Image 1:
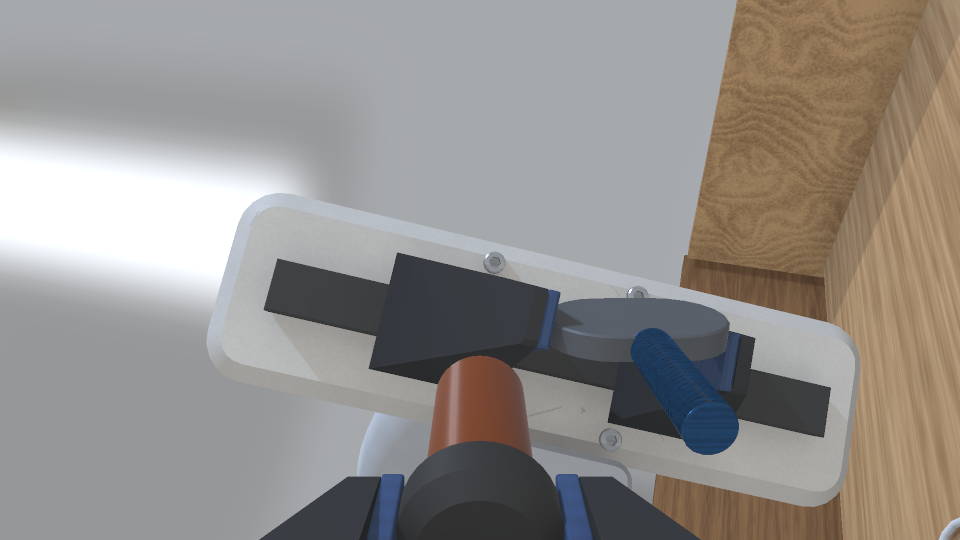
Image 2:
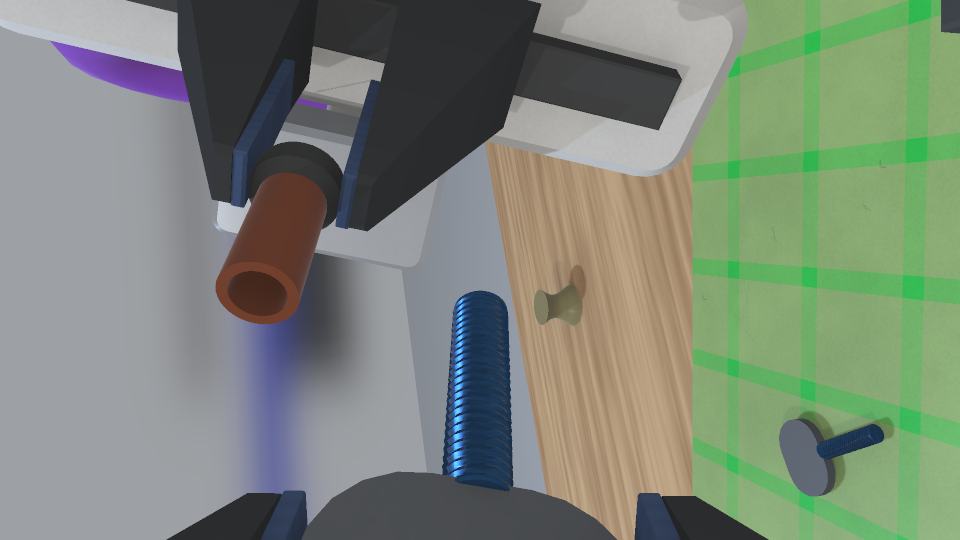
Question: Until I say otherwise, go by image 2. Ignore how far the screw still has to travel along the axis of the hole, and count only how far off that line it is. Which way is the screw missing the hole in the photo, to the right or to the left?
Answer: It's missing it to the right.
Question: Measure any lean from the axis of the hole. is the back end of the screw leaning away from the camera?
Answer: no
